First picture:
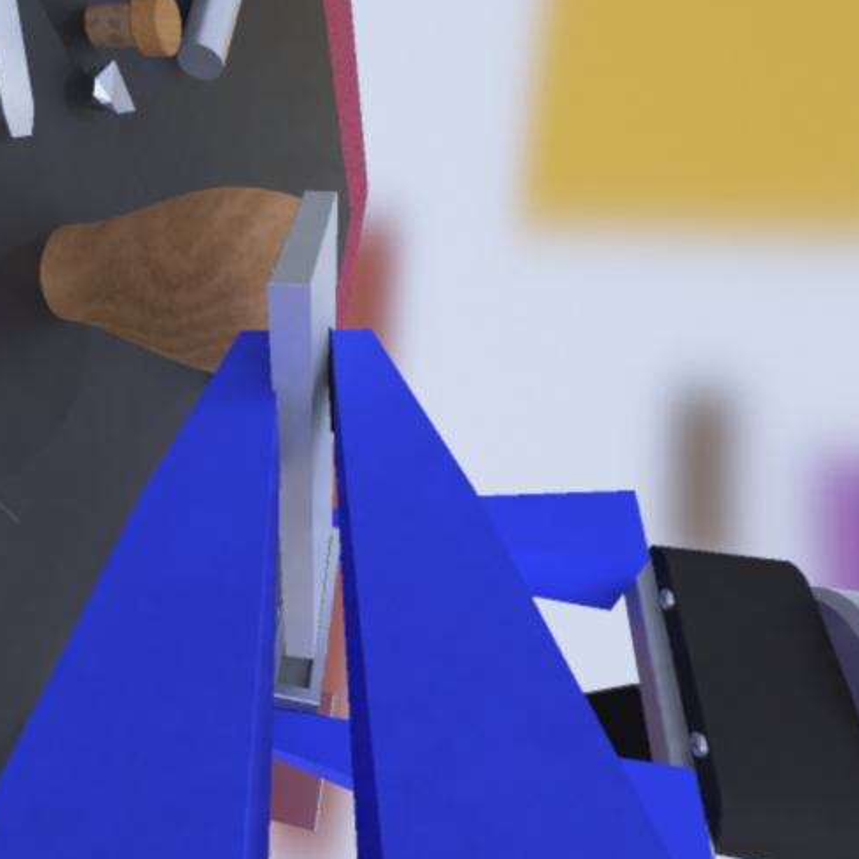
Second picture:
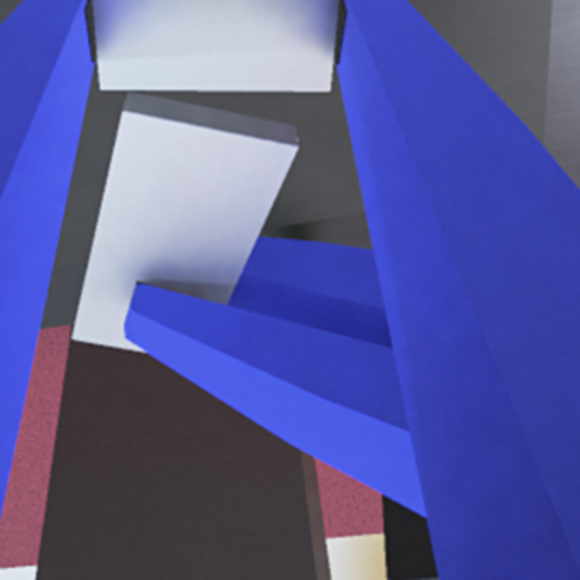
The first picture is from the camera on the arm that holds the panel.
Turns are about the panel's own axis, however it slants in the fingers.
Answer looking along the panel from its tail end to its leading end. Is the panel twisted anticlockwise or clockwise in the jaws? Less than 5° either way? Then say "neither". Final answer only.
clockwise
